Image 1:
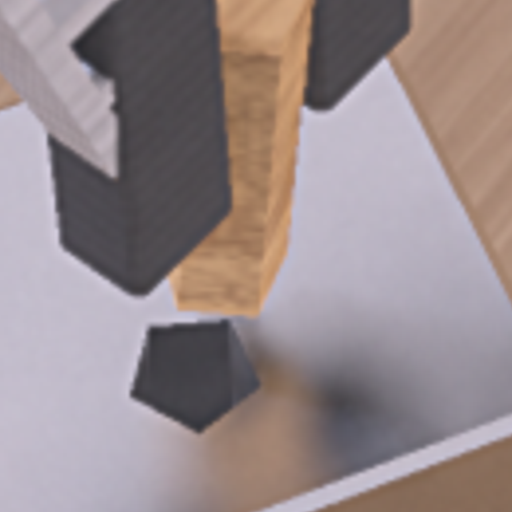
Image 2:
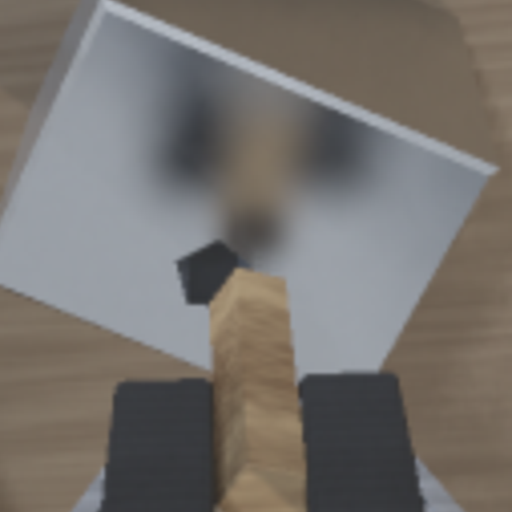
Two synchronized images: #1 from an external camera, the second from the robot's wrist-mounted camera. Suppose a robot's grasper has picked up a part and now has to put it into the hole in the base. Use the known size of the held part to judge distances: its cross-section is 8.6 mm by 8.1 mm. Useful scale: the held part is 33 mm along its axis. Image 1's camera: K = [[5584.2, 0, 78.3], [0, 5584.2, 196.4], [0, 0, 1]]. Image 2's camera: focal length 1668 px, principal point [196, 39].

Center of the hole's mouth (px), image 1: [193, 372]
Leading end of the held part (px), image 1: [221, 267]
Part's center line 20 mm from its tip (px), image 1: [233, 109]
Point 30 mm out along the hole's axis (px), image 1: [185, 150]
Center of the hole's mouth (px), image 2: [214, 276]
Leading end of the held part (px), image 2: [252, 301]
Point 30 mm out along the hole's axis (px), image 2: [203, 439]
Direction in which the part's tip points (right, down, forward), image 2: [-0.01, -0.39, 0.92]
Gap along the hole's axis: 7 mm
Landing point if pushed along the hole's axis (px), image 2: [253, 266]
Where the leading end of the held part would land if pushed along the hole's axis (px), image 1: [222, 318]

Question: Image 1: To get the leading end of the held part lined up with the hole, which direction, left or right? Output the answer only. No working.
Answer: Left

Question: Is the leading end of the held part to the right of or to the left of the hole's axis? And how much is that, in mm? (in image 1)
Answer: Right, 2 mm

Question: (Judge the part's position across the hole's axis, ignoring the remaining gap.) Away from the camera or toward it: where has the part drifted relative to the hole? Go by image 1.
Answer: Away from it

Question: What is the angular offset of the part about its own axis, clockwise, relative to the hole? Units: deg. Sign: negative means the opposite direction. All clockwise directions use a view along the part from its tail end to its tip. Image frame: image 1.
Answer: -27

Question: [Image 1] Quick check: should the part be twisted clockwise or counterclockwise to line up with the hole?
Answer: clockwise

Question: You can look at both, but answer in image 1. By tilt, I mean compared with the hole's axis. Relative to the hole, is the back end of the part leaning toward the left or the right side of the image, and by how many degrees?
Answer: Toward the right side, 3 degrees

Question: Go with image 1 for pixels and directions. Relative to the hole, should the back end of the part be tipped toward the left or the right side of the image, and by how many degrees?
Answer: Toward the left side, 3 degrees

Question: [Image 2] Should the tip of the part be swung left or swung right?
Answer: It should be swung right.

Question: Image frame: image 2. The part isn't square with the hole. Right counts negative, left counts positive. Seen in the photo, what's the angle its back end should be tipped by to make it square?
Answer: 3°
